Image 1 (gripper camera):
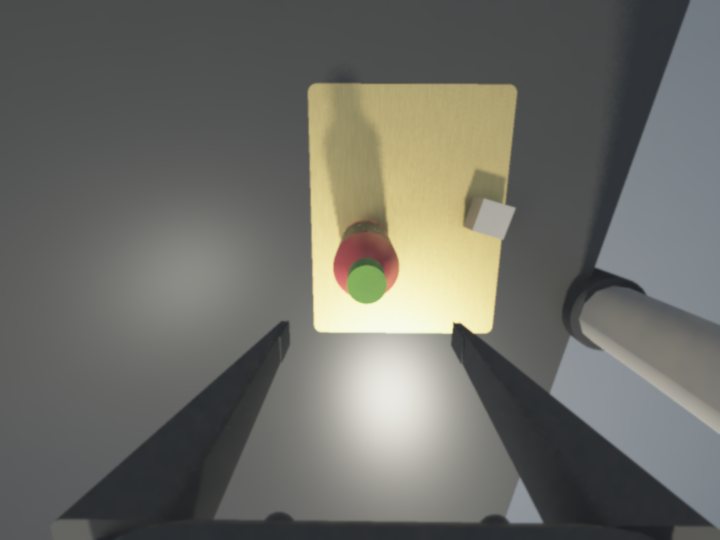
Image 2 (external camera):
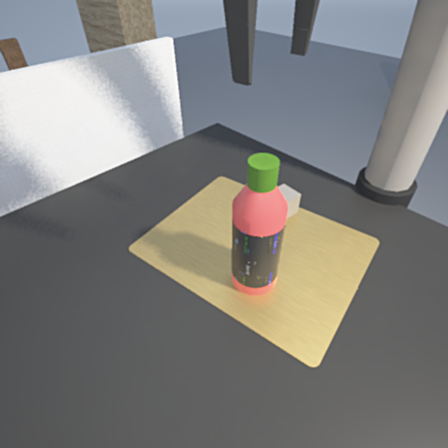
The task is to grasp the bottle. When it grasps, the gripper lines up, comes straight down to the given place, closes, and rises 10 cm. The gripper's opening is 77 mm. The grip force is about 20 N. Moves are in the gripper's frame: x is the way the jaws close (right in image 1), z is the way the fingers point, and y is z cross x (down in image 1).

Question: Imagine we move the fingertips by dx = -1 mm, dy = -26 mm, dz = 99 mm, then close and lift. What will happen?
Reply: The fingers miss it, and close on air.

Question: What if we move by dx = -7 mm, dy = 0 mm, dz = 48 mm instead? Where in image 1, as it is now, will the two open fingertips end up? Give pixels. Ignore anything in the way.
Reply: [294, 299] and [420, 299]

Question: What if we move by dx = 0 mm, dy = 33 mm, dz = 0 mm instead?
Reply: [292, 394] and [447, 395]

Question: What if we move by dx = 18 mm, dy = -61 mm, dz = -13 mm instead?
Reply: [321, 205] and [516, 206]

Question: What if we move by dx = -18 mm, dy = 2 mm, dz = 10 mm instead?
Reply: [259, 327] and [411, 328]
